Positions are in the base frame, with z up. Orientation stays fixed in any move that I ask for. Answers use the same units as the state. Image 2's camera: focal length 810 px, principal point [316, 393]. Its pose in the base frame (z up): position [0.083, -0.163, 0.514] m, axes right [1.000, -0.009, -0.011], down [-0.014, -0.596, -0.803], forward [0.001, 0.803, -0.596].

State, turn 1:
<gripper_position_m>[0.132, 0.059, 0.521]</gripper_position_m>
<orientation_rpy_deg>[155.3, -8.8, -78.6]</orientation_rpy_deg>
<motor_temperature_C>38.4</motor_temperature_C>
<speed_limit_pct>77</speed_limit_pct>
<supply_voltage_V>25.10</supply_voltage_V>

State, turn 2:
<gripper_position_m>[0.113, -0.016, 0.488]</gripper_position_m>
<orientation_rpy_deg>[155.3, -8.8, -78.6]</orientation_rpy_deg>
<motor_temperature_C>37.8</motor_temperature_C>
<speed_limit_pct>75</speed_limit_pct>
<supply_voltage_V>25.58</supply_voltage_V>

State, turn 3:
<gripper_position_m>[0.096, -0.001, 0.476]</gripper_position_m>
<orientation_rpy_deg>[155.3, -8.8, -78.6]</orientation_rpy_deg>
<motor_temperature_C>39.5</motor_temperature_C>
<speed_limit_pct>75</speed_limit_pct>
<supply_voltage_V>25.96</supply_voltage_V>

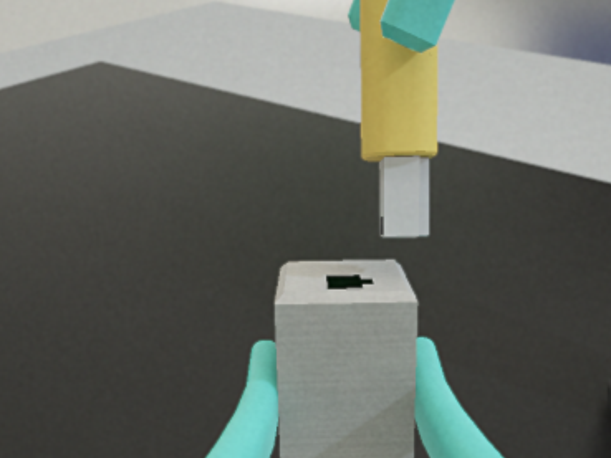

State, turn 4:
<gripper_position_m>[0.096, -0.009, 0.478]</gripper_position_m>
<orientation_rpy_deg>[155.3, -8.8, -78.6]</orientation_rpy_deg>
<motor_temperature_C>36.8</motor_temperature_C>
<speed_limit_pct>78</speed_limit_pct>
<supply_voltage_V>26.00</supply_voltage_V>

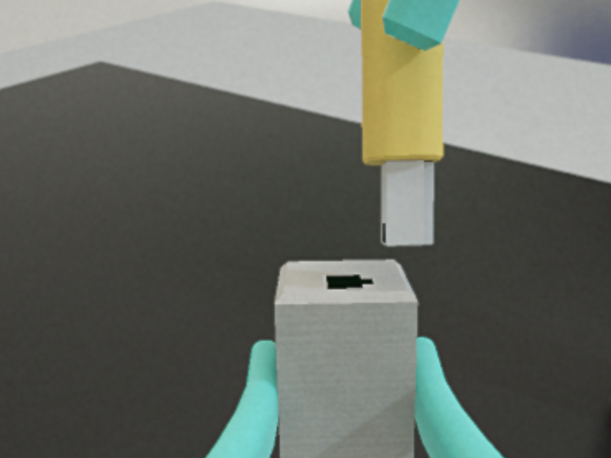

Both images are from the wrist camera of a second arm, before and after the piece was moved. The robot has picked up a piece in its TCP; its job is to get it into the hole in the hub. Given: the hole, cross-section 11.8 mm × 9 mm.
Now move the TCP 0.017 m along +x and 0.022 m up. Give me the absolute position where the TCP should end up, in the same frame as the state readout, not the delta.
[0.113, -0.009, 0.500]
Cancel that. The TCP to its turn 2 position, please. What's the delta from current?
[0.017, -0.007, 0.010]
